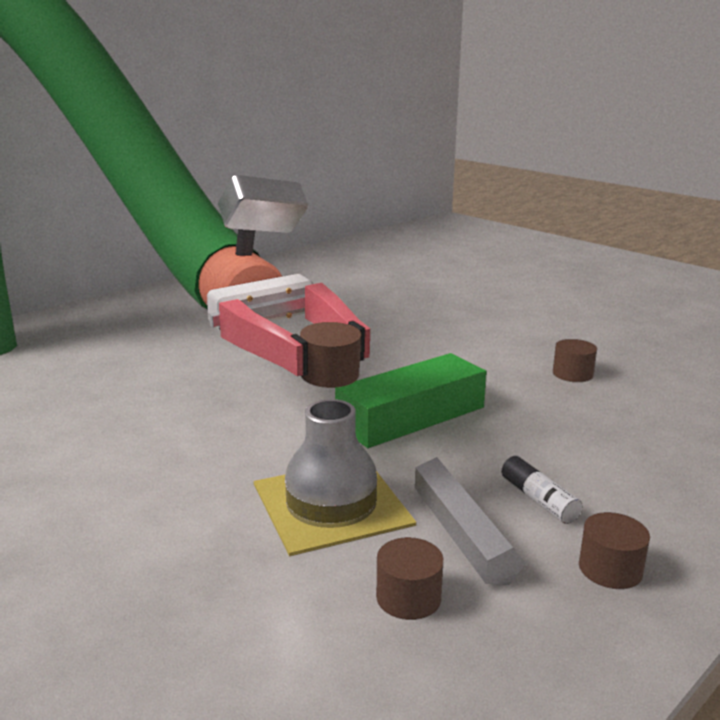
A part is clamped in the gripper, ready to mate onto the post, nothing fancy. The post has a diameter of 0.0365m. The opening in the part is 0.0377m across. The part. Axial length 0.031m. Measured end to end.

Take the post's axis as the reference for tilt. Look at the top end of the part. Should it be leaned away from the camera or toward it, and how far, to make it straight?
Away from the camera, 2 degrees

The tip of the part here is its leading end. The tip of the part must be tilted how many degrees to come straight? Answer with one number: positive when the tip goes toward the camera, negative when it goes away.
+2°

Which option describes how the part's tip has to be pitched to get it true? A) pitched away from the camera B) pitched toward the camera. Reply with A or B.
B
